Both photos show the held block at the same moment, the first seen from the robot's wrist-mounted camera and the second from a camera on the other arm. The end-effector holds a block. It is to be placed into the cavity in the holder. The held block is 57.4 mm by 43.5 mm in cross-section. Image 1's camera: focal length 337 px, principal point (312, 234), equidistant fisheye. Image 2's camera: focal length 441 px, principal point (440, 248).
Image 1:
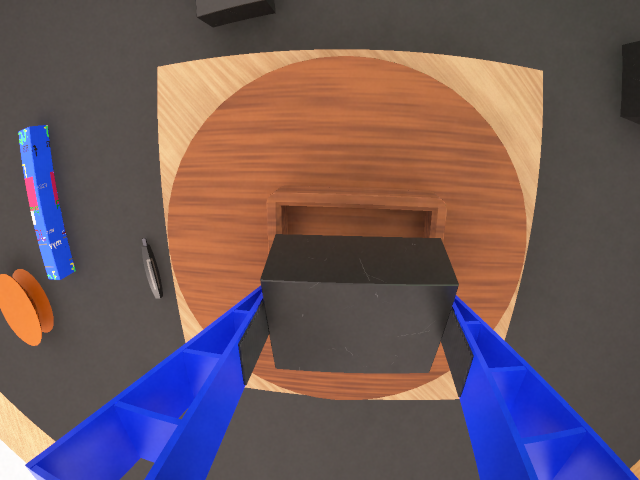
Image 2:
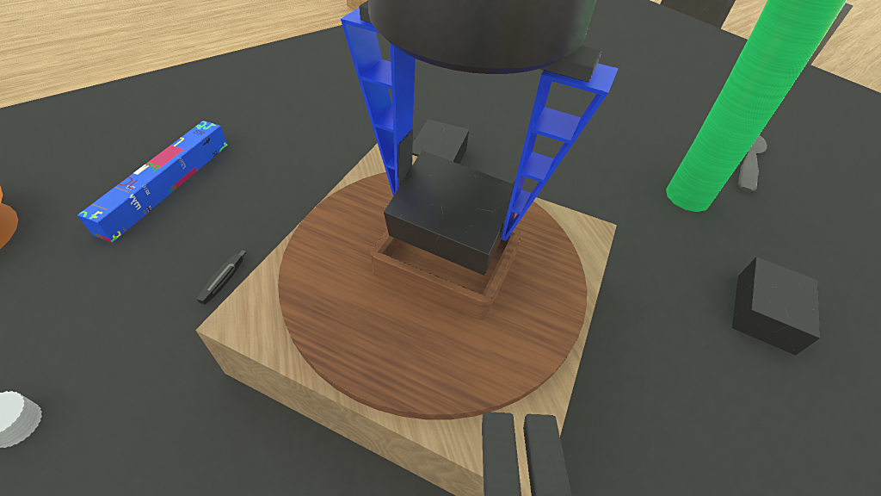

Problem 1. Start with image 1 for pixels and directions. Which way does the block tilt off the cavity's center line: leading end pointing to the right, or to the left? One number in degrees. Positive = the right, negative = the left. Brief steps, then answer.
Leading end at (356, 284)
20 mm back along its center line: (356, 323)
If it were straight, that would be at (355, 311)
The difference has a component of 2.0 px to the right
At about 3.05 px/mm, that's 2.0 / 3.05 = 0.7 mm
Its back end leans asin(0.7 / 20) = 2° that way, so its leading end points to the left
=> -2

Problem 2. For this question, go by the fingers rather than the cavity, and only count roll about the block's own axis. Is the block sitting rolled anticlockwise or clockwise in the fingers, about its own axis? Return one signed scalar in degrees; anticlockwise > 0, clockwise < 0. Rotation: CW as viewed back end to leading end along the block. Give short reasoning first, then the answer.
Across its leading end, its midline runs from (280, 281) to (430, 285)
Square in the fingers, that would run from (280, 282) to (430, 285)
So it's rolled about 0°
=> 0

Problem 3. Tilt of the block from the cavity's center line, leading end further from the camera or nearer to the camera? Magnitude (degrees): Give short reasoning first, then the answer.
If it were straight, the block would be seen about 26° from end-on
It's seen about 40° from end-on
Its back end leans 40 - 26 = 14° further from the camera, so its leading end points nearer to the camera
=> 14° nearer
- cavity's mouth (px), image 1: (354, 265)
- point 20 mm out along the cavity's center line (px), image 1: (353, 286)
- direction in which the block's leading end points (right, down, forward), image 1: [0.09, -0.53, 0.84]
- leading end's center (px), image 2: (452, 223)
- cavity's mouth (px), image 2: (448, 242)
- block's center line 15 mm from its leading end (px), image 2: (452, 209)
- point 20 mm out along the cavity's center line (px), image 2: (451, 218)
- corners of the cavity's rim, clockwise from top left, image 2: (419, 200), (511, 234), (482, 292), (382, 251)
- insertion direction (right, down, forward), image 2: [-0.07, 0.66, 0.75]
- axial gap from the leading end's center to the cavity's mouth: 17.0 mm
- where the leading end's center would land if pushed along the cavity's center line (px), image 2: (449, 243)
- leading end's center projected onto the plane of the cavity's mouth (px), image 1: (356, 267)
